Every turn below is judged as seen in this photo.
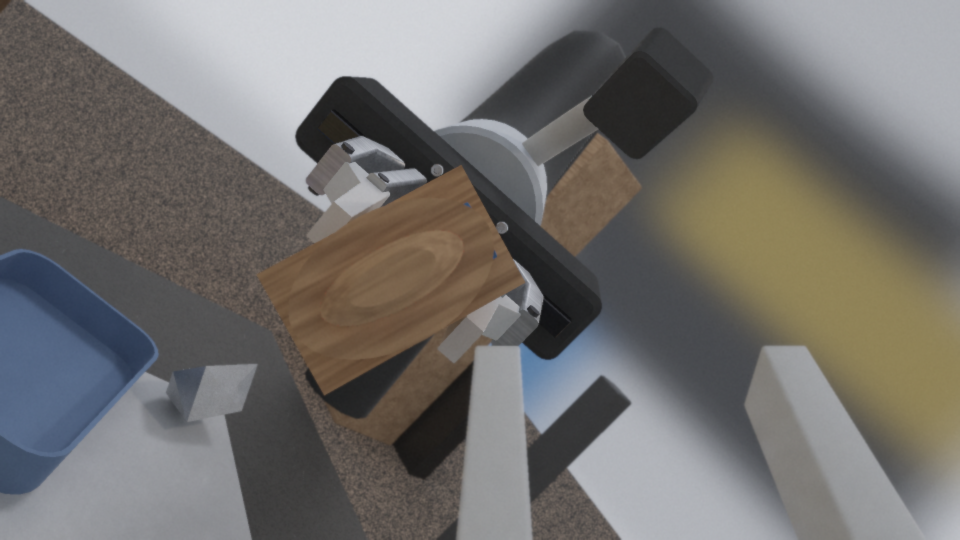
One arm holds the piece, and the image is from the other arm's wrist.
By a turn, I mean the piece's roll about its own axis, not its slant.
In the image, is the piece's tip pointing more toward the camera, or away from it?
Toward

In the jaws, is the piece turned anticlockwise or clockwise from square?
Clockwise
